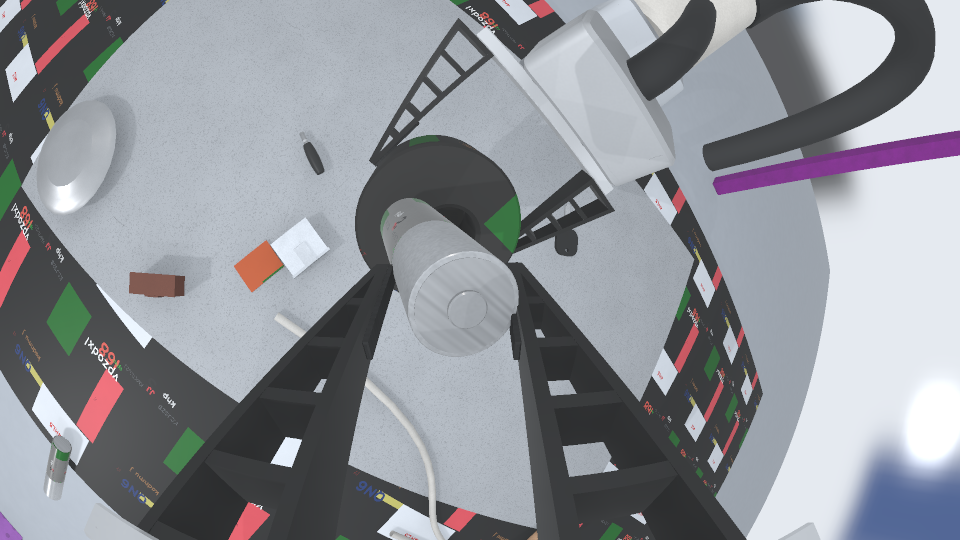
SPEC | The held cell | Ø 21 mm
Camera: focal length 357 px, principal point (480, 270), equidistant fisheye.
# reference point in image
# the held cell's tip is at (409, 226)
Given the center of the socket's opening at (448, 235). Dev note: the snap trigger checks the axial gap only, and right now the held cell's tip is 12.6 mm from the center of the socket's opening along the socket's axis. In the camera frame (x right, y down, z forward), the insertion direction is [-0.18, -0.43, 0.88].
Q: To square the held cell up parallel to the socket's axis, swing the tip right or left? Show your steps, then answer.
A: Tip at (409, 226)
50 mm back along its center line: (440, 271)
If it were straight, that would be at (408, 296)
The difference has a component of 35.7 px right
At about 4.32 px/mm, that's 35.7 / 4.32 = 8.3 mm
Its rear end leans asin(8.3 / 50) = 10° that way, so its tip points left
Answer: Right

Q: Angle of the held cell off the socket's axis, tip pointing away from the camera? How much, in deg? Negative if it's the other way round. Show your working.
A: If it were straight, the held cell would be seen about 19° from end-on
It's seen about 15° from end-on
Its rear end leans 19 - 15 = 4° towards the camera, so its tip points away from the camera
Answer: +4

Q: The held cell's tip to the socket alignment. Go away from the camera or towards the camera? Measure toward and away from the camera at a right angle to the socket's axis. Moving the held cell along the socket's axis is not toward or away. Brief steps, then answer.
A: Tip at (409, 226), socket at (448, 235)
Gap along the axis ≈ 12.6 mm
Pushed straight in, it lands at (409, 216)
Its miss has a component of 24.1 px towards the camera
Scale that way ≈ 2.38 px/mm
Offset = 24.1 / 2.38 = 10.1 mm
Answer: Away
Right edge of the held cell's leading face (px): (437, 221)
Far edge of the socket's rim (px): (452, 260)
